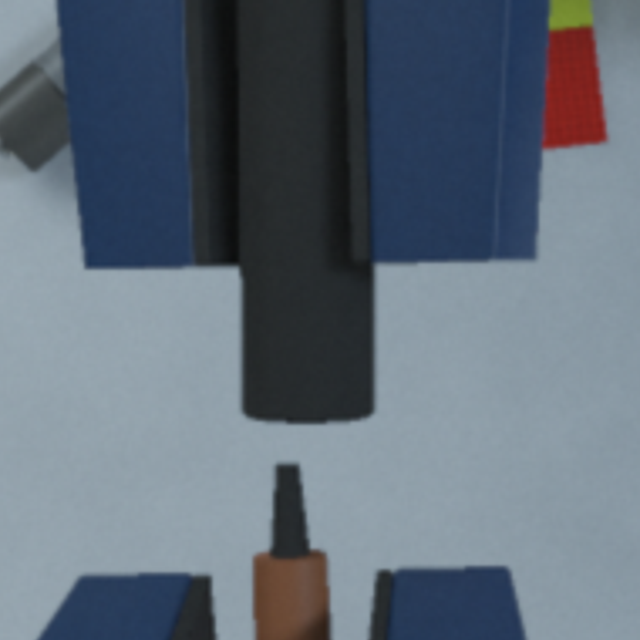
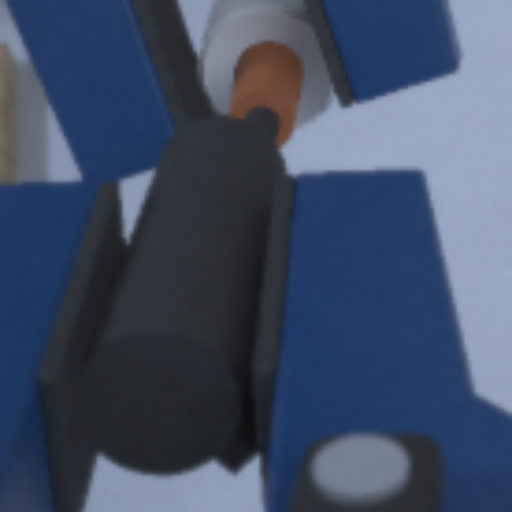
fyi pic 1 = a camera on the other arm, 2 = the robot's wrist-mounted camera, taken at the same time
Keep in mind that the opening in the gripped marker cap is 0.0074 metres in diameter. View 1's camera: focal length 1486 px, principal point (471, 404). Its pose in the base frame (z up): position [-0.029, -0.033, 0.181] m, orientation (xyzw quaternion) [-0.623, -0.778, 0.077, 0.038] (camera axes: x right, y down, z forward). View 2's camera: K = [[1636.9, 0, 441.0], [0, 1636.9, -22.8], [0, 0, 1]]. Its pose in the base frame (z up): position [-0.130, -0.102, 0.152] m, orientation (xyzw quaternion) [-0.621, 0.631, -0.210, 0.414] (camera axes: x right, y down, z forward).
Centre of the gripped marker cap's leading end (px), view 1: (308, 415)
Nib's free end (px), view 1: (287, 464)
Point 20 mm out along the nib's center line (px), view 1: (279, 197)
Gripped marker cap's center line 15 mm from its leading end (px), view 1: (308, 212)
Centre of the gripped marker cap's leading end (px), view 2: (223, 172)
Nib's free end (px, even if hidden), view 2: (256, 159)
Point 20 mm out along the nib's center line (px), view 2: (237, 291)
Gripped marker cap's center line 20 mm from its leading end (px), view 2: (185, 305)
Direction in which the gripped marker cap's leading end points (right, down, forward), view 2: [0.00, -0.32, 0.95]
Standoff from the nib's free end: 3.8 mm
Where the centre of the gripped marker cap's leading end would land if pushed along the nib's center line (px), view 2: (227, 151)
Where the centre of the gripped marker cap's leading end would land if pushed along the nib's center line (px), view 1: (310, 466)
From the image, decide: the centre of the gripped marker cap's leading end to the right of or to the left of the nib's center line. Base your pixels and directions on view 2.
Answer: Left
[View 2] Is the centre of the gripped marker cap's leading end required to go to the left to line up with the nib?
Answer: No
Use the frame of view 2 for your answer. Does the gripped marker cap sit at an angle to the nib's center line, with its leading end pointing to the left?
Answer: No
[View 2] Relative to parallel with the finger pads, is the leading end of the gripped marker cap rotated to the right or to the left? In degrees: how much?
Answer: 2° right
